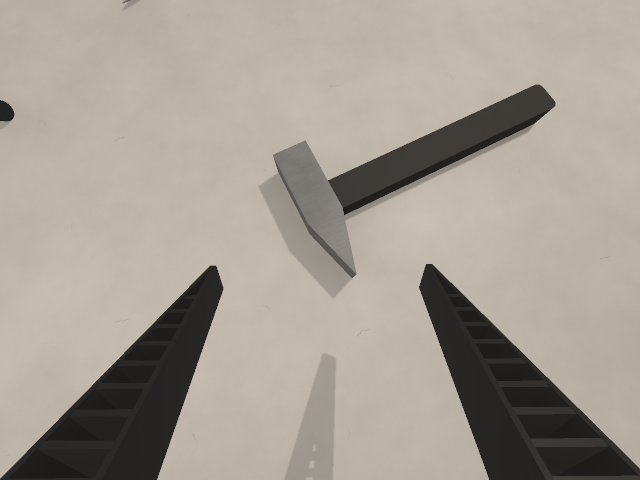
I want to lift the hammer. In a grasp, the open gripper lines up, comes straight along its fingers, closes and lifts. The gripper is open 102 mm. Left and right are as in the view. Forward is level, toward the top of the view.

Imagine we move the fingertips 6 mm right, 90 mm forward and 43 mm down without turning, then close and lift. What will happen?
The fingers miss it, and close on air.

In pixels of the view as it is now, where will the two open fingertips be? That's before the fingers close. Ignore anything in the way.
[260, 161] and [398, 160]

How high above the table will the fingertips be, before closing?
44 mm

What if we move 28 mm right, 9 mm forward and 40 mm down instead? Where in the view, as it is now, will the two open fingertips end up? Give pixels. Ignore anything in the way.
[286, 270] and [441, 269]

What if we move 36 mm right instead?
[291, 277] and [493, 276]

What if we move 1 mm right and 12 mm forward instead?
[224, 254] and [422, 253]

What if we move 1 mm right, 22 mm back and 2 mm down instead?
[219, 323] and [427, 322]
